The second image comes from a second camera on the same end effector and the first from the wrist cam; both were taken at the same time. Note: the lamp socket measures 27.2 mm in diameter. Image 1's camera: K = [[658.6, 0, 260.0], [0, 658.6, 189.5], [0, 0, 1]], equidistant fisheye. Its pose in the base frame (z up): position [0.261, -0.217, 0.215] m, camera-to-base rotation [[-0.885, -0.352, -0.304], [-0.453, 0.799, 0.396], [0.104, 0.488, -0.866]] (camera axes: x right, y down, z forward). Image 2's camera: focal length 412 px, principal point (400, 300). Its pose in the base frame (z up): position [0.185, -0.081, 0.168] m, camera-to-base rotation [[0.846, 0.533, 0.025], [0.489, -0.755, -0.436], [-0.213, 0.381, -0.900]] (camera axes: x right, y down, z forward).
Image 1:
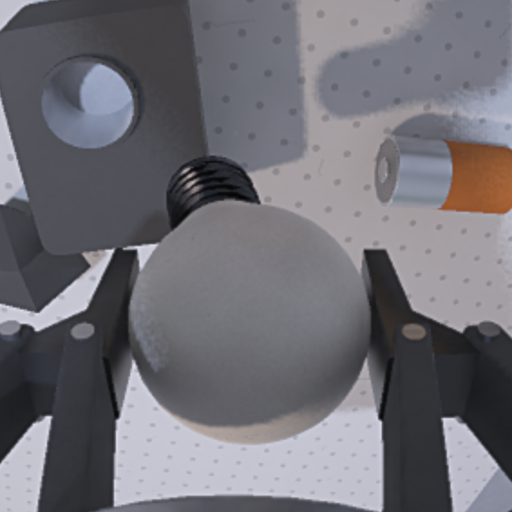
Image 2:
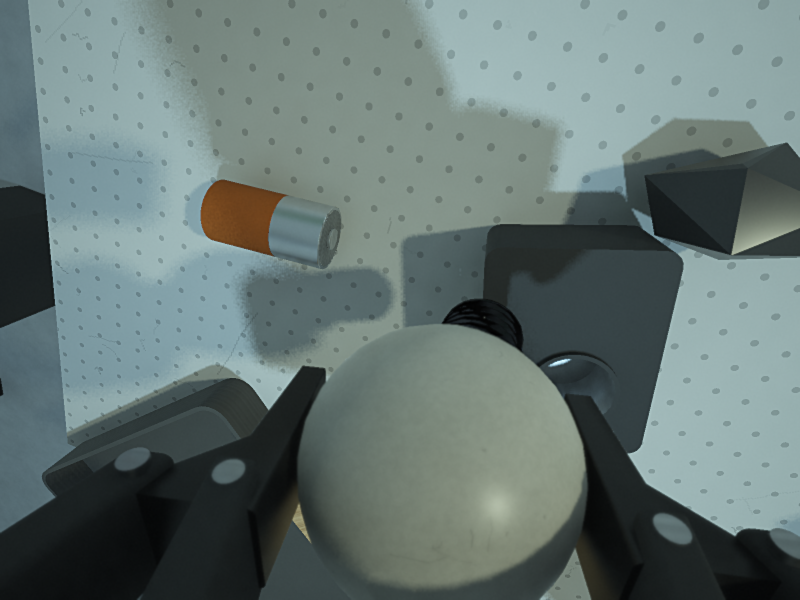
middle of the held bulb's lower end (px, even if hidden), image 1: (209, 193)
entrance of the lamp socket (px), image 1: (87, 106)
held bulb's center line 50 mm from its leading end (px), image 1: (242, 302)
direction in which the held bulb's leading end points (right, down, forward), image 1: [-0.22, -0.49, 0.84]
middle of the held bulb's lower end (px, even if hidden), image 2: (481, 334)
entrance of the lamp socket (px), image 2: (572, 392)
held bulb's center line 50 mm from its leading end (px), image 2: (446, 435)
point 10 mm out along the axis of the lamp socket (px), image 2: (577, 410)
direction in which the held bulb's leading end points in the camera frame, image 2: [0.32, -0.35, 0.88]
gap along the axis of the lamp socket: 13 mm
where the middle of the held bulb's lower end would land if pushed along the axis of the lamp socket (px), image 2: (483, 317)
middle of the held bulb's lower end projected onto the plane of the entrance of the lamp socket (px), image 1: (207, 173)
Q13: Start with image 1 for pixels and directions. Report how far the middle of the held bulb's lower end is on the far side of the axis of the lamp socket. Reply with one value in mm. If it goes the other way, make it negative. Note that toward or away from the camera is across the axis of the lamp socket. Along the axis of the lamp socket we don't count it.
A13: 17
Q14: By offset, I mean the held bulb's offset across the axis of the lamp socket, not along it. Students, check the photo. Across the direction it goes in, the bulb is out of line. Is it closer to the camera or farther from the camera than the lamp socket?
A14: Farther
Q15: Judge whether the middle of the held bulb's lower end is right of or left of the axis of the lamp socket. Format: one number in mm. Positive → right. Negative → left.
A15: 38
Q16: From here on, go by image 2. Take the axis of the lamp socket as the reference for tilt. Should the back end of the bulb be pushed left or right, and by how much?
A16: Right, 6°
